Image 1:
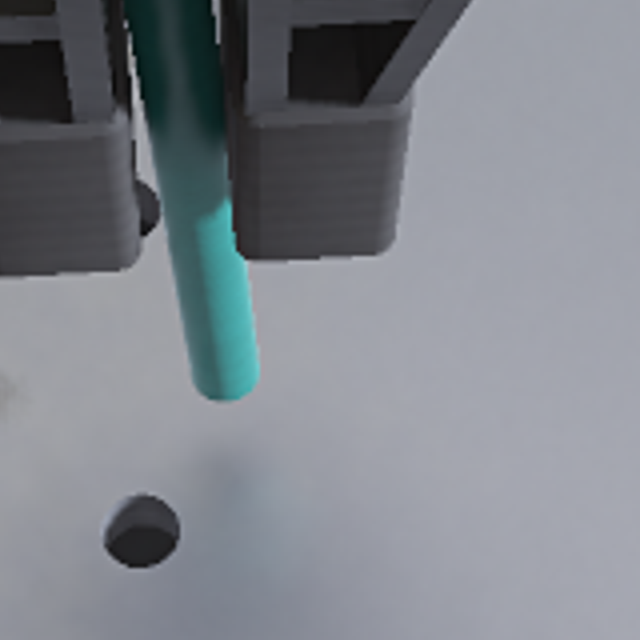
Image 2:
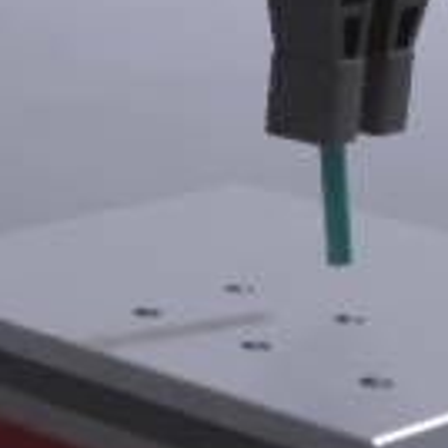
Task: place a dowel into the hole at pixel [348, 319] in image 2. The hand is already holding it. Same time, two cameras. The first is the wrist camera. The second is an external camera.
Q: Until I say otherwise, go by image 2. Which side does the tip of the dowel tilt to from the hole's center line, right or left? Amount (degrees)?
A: 8° right
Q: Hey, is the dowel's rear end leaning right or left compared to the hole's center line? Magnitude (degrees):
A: 8° left
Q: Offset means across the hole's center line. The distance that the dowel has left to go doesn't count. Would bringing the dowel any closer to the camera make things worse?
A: No
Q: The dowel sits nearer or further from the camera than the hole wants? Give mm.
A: Further, 9.8 mm.
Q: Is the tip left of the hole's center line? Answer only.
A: yes
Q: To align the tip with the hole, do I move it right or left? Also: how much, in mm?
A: 2.4 mm right
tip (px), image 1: (225, 374)
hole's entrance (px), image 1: (140, 531)
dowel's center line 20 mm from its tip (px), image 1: (197, 190)
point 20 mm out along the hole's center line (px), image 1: (124, 408)
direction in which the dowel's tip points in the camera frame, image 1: [0.05, 0.46, 0.89]
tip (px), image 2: (340, 263)
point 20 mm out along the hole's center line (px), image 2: (358, 212)
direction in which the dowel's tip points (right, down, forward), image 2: [0.14, 0.96, 0.24]
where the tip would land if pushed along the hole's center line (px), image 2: (336, 303)
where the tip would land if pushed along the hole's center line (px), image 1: (226, 422)
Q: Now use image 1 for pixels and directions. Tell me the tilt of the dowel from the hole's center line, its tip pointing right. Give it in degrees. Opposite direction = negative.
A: 4
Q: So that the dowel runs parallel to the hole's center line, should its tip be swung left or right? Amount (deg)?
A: 4° left
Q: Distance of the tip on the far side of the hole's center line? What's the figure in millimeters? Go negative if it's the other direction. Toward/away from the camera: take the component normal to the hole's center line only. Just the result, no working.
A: 7.7
